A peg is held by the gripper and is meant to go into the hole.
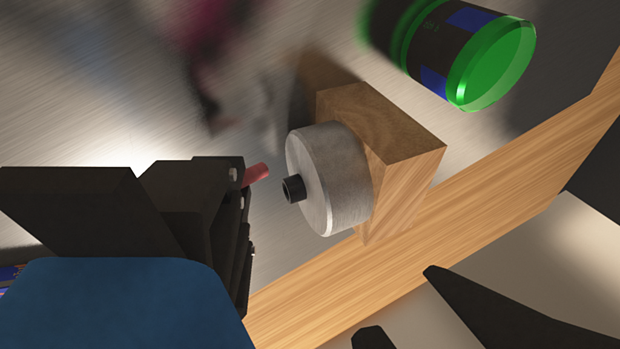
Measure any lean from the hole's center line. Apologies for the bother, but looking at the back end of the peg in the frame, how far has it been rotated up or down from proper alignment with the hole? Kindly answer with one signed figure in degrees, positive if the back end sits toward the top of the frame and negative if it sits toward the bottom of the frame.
-9°

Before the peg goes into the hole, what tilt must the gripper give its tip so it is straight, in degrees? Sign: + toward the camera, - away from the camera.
+19°

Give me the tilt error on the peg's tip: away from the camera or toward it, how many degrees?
Away from the camera, 19°

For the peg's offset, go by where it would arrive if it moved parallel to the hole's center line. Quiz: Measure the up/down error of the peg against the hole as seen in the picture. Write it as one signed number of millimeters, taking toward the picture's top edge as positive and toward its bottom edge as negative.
+14 mm

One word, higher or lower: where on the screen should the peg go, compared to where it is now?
lower

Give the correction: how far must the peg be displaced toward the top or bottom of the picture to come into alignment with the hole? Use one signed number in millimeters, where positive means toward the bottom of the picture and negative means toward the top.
+14 mm
